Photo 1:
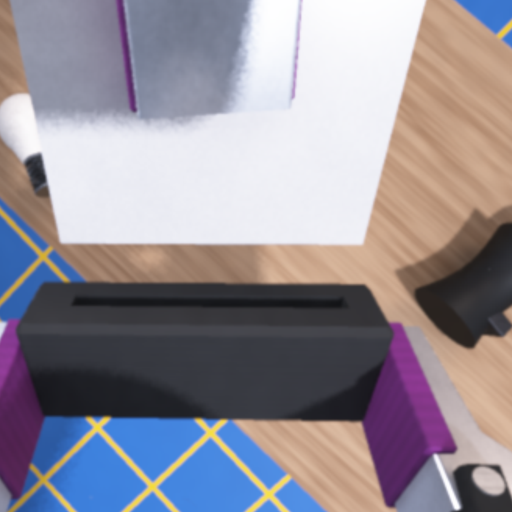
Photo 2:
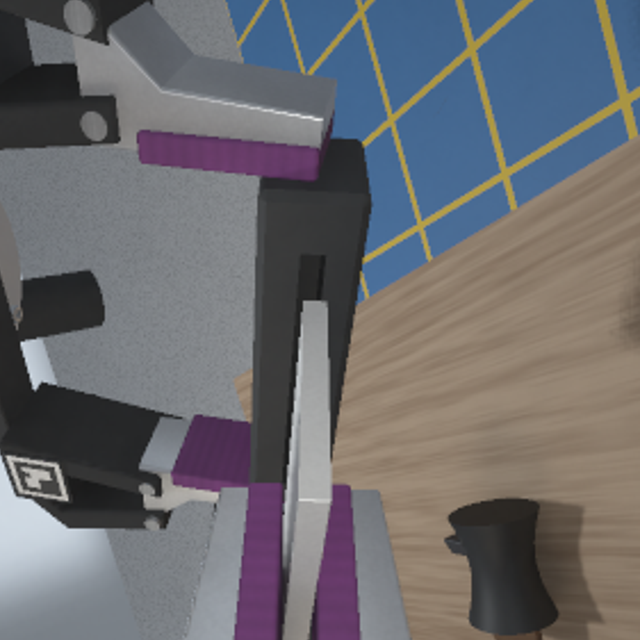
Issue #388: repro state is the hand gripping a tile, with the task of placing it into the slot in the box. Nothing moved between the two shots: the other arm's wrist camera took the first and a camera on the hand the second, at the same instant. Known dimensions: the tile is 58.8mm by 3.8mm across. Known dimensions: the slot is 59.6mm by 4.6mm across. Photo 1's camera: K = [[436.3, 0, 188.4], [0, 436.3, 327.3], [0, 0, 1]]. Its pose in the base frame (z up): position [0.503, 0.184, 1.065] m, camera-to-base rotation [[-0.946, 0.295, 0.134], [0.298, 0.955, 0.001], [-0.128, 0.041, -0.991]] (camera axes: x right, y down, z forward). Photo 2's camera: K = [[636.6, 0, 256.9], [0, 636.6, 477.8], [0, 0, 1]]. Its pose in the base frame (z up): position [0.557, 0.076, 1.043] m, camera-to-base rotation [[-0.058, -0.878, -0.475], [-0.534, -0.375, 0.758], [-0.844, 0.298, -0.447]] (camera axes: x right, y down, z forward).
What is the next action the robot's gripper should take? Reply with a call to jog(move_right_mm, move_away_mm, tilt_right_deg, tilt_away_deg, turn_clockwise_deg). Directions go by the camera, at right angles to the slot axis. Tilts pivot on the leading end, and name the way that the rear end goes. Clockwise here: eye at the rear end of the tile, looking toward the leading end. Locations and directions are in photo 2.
jog(-0.4, 0.0, 0, 0, 0)
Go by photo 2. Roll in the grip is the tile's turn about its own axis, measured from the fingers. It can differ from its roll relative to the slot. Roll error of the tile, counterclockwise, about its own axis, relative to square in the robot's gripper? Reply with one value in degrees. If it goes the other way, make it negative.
-4
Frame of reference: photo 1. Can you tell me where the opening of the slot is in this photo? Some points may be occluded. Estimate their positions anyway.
(208, 301)
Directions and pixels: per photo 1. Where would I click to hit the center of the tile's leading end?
(209, 239)
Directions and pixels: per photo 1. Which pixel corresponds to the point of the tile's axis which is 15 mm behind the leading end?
(211, 162)
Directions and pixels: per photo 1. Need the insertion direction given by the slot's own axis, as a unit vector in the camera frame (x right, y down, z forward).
[0.01, 0.79, 0.61]
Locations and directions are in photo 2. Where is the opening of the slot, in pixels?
(300, 388)
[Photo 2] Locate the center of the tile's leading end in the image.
(301, 434)
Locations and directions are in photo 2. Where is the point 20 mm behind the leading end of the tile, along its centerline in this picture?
(299, 512)
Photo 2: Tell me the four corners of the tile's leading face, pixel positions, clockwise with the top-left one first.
(303, 299), (327, 300), (299, 530), (282, 529)
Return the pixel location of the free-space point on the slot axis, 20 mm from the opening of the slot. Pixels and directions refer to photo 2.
(298, 454)
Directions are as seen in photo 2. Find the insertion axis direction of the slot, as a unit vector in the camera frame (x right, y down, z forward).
[0.06, -0.72, 0.69]
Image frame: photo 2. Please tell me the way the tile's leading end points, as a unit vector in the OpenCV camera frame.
[0.06, -0.72, 0.69]
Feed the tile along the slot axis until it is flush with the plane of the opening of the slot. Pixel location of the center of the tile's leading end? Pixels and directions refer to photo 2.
(302, 388)
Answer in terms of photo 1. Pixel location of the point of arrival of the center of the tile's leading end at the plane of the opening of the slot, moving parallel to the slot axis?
(208, 300)
